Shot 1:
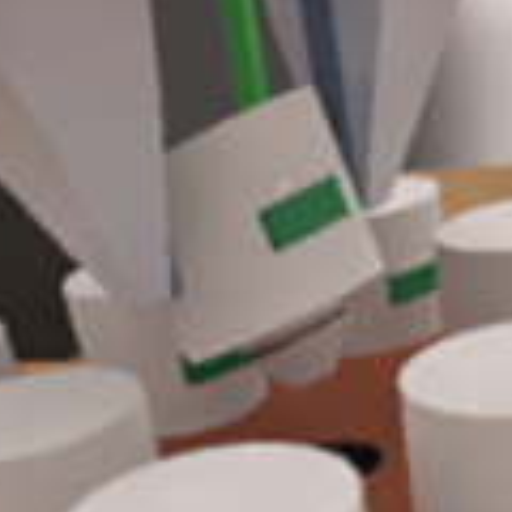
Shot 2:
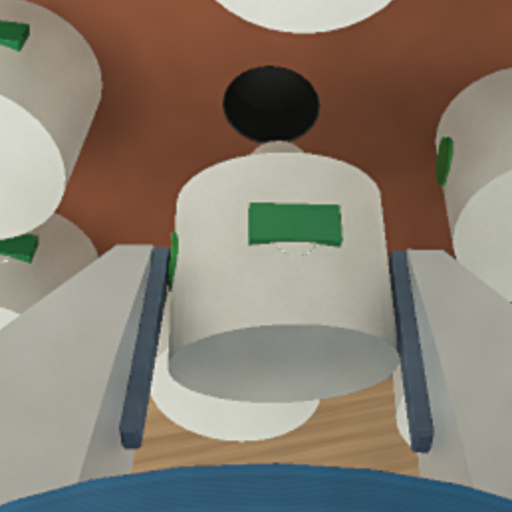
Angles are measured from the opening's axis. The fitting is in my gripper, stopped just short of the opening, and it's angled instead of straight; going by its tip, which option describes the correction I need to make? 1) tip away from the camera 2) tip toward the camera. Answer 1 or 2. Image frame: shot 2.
1
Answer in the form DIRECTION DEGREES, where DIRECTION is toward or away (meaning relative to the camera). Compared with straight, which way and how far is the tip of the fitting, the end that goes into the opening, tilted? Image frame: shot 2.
toward 18
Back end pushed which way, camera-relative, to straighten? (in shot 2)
Toward the camera.
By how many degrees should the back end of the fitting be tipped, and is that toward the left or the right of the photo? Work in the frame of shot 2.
5°, toward the left.
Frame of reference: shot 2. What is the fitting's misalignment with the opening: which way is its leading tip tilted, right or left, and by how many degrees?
Left, 5 degrees
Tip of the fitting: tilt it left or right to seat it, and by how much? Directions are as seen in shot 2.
Right by 5°
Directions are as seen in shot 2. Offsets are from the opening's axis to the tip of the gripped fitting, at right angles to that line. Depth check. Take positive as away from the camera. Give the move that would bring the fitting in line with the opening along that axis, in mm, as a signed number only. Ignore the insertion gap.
+1.5
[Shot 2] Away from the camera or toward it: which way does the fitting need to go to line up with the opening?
away
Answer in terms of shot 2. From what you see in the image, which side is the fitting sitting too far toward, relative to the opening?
The right
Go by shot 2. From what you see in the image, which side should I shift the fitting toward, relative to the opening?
The left
